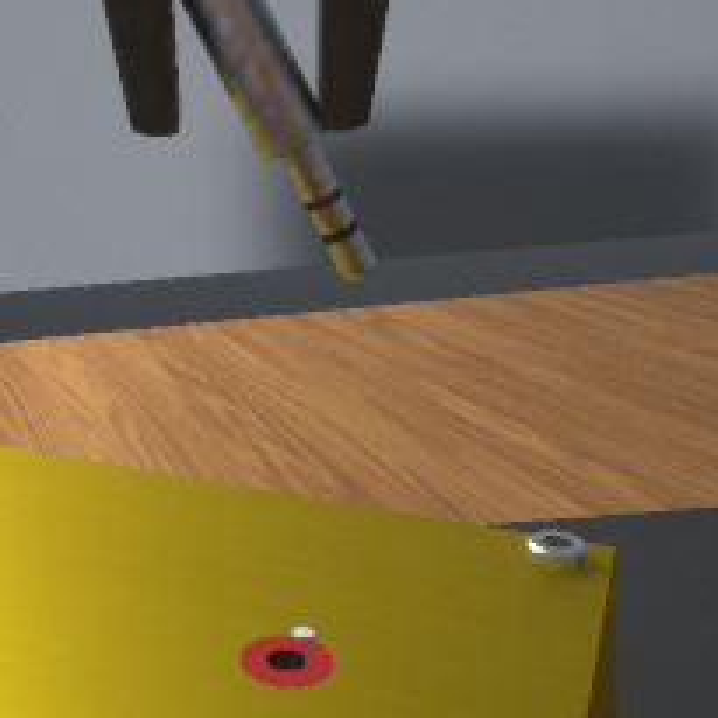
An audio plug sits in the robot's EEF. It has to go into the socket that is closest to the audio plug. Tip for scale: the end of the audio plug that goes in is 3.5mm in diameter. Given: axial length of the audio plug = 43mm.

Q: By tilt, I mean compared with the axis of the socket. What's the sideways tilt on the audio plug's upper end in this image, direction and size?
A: Left, 24°
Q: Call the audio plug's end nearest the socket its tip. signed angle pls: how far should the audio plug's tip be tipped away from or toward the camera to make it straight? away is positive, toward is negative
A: -9°
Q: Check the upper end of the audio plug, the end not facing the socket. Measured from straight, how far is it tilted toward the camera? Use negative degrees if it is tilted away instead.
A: 9°
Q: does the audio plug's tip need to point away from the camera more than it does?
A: no
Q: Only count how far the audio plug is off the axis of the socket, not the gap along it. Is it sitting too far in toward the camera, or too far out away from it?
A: Too far out away from it
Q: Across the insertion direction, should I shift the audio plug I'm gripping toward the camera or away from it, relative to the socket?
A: I should shift it toward the camera.
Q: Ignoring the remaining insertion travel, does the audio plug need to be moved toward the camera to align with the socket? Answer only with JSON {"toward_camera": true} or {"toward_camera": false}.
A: {"toward_camera": true}
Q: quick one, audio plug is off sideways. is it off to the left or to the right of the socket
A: to the right
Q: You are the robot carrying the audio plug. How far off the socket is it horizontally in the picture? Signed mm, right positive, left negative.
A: +7.9 mm
